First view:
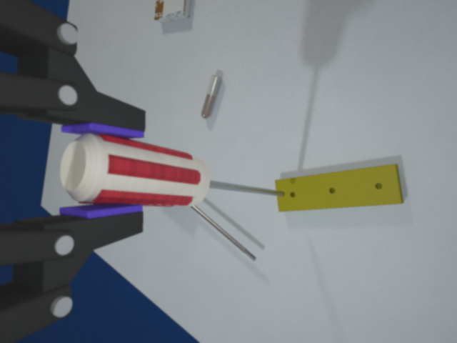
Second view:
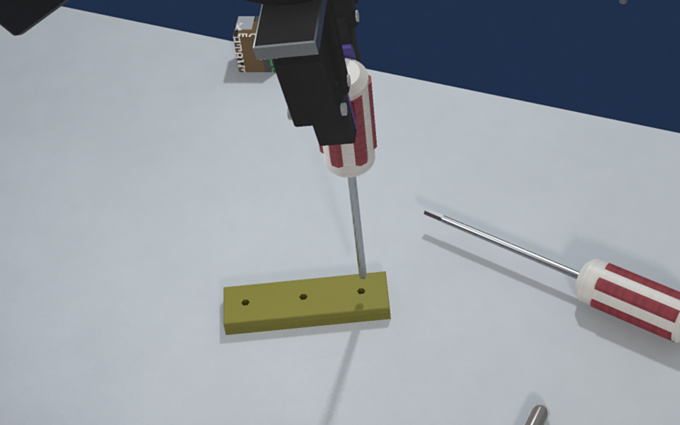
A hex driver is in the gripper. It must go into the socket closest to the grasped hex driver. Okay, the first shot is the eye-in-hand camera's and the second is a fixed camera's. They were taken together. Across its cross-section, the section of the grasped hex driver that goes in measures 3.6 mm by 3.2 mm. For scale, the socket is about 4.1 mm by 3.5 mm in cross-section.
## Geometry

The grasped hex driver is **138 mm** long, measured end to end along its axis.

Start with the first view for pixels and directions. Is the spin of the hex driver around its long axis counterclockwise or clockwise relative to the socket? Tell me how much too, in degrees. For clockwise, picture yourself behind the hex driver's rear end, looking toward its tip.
Can't tell exactly from this view: somewhere between 38° clockwise and 2° counterclockwise. A closer look or another angle would help.

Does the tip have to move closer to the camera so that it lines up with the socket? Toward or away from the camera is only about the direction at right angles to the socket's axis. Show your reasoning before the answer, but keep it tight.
The first view: tip at [282, 193], socket at [292, 194]
The second view: tip at [363, 276], socket at [361, 291]
Let g be the gap along the axis, d the offset away from the first view's camera, and s the offset downward in the first view
s ≈ -1.6 mm
In the first view it looks 6.1 mm out along the axis: 0.41 g + 0.91 d + 0.01 s = 6.1
In the second view it looks 6.5 mm out along the axis: 0.65 g + 0.04 d + 0.76 s = 6.5
Solving: g = 11.8 mm, d = 1.4 mm
Answer: yes

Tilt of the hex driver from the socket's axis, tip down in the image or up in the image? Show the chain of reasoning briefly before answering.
Tip at [282, 193]
50 mm back along its center line: [240, 188]
If it were straight, that would be at [241, 200]
The difference has a component of 12.3 px up in the image
At about 1.91 px/mm, that's 12.3 / 1.91 = 6.4 mm
Its rear end leans asin(6.4 / 50) = 7° that way, so its tip points down in the image
Answer: down
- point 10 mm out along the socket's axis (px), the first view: [286, 195]
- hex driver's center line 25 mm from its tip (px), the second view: [359, 245]
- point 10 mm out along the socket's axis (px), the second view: [359, 277]
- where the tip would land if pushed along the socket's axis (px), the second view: [364, 293]
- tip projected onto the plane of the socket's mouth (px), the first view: [290, 192]
